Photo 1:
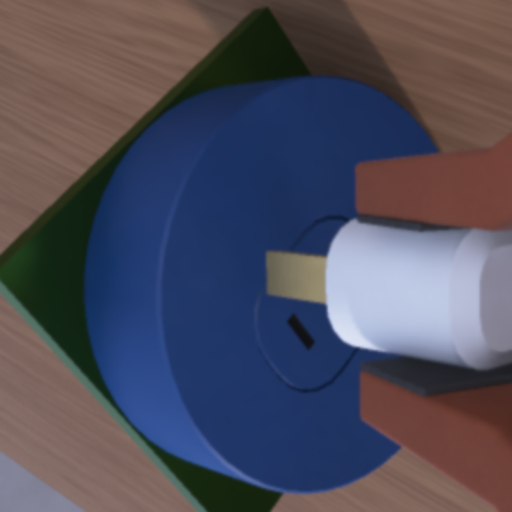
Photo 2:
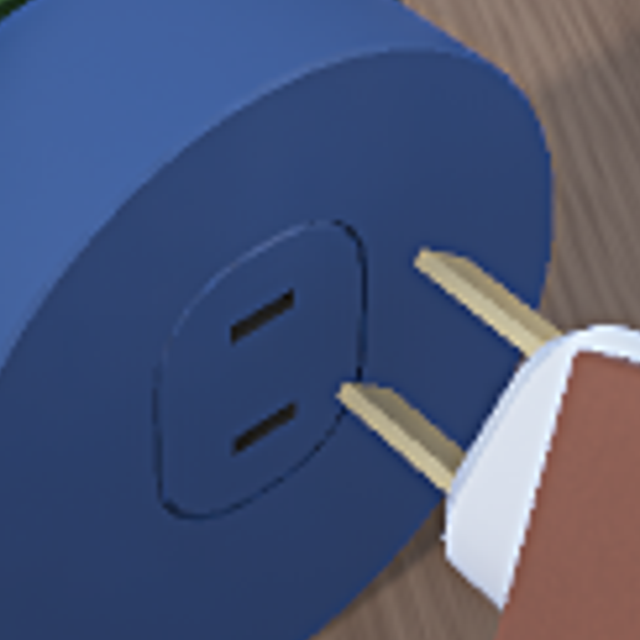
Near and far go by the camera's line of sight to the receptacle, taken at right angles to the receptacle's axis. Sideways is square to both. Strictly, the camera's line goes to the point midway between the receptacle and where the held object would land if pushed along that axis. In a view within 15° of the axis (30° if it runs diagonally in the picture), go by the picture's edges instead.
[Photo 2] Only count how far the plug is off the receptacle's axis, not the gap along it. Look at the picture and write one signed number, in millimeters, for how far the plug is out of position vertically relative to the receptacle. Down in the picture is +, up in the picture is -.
-10 mm
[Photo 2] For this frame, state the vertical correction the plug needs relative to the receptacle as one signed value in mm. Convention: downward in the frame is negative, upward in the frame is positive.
-10 mm
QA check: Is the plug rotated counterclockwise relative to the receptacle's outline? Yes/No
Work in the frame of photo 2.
No
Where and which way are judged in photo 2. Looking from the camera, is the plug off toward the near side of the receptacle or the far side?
Far side
